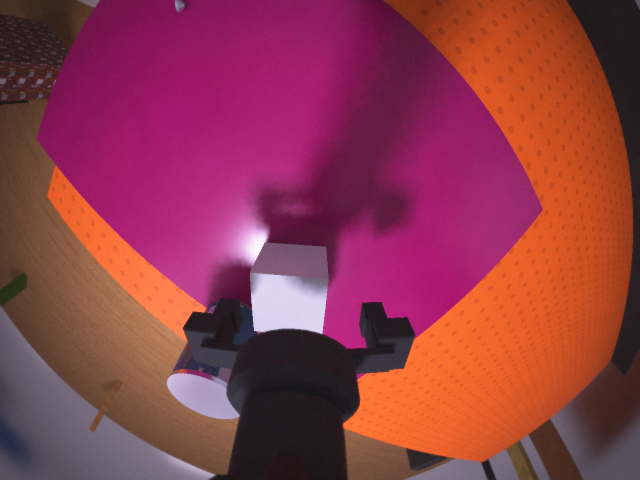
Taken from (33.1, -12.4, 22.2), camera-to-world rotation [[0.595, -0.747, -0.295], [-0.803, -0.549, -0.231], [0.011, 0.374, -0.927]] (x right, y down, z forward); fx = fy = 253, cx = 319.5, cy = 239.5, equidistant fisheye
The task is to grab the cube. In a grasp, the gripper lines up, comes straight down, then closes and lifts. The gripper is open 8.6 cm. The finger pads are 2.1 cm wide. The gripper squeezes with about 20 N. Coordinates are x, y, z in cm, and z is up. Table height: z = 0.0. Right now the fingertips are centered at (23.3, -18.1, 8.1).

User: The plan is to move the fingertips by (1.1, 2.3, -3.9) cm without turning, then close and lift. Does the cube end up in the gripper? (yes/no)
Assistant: yes

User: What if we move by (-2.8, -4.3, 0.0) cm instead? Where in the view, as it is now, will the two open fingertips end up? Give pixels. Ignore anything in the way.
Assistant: (272, 355) and (376, 356)

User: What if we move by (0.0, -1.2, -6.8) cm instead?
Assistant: (269, 273) and (359, 274)

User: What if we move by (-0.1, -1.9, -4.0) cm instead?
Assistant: (271, 294) and (369, 295)

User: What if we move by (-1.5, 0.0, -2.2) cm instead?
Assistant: (239, 305) and (344, 308)
